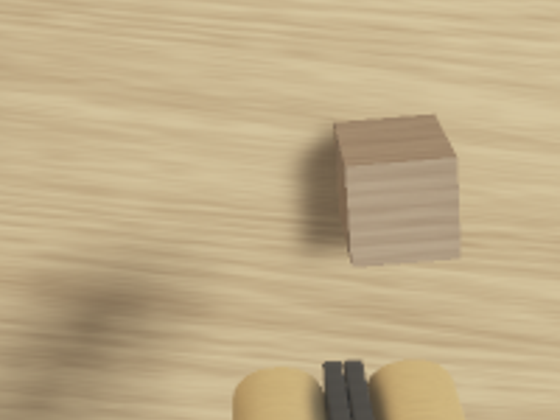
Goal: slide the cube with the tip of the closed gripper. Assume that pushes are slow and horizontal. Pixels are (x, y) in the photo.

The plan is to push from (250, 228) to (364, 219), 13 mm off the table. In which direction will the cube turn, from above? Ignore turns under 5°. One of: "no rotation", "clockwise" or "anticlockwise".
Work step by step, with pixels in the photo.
In the photo, it goes mostly right.
The center of mass is at (394, 187). Projected to the push's height, it's at (397, 194).
The push's line passes below the center of mass.
Pushing right, below the center of mass, turns it counterclockwise.
Answer: anticlockwise
